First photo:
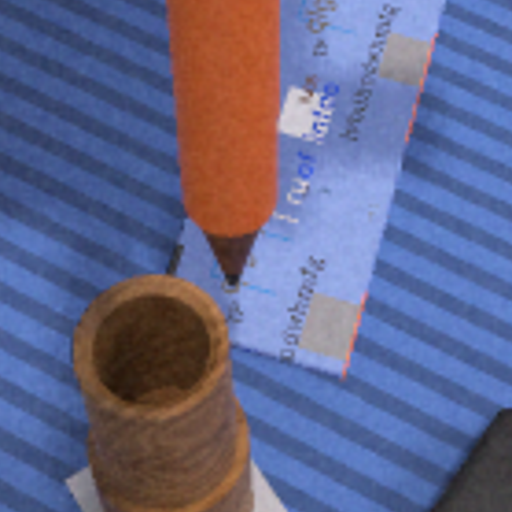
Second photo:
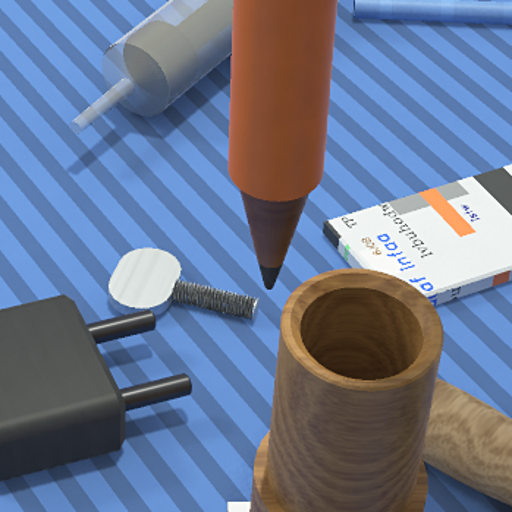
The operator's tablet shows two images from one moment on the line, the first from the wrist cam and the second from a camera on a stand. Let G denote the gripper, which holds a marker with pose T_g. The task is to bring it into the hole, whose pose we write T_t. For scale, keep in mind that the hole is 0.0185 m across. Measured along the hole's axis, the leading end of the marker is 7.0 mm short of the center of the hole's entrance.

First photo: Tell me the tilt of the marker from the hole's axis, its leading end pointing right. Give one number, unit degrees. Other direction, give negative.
-1
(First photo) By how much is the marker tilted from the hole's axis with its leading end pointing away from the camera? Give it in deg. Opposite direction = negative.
-1
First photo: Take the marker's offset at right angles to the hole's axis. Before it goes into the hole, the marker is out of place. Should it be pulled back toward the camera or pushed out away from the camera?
Pulled back
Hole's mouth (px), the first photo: [150, 343]
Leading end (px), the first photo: [233, 283]
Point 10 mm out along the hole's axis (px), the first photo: [144, 313]
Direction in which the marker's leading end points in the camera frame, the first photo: [-0.01, 0.63, 0.78]
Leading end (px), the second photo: [269, 286]
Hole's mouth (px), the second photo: [362, 325]
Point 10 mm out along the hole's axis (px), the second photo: [368, 281]
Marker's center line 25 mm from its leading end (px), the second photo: [275, 168]
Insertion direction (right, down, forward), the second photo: [0.04, 0.74, 0.67]
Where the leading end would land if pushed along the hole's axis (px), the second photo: [266, 316]
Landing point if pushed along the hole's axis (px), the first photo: [234, 305]
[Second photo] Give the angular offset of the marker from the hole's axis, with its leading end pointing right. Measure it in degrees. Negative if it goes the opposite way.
1
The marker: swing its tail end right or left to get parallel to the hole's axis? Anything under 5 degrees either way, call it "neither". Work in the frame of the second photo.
neither
